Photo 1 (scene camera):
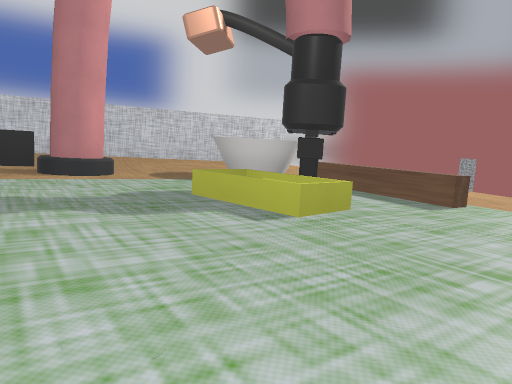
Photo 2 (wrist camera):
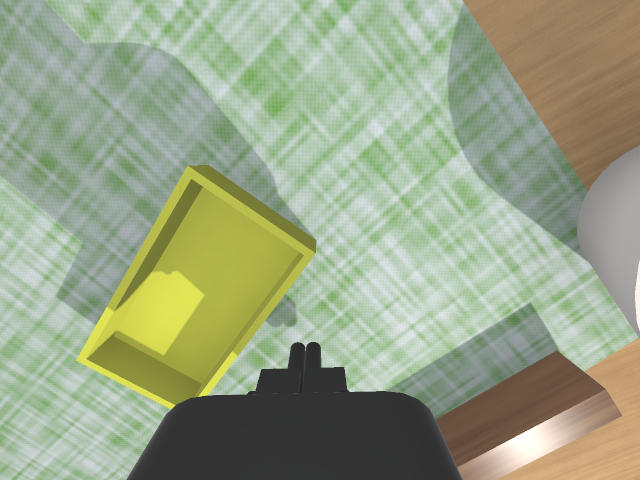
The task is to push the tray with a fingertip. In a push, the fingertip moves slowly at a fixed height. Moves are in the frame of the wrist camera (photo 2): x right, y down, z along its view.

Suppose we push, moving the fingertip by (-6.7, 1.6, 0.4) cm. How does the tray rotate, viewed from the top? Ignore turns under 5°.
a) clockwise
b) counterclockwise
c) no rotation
a

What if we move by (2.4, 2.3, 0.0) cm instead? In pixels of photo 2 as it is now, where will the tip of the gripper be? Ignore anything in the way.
(348, 395)

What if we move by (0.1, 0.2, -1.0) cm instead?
(307, 367)

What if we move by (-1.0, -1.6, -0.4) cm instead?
(288, 328)

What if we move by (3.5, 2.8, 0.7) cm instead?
(365, 398)

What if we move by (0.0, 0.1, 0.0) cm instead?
(306, 357)
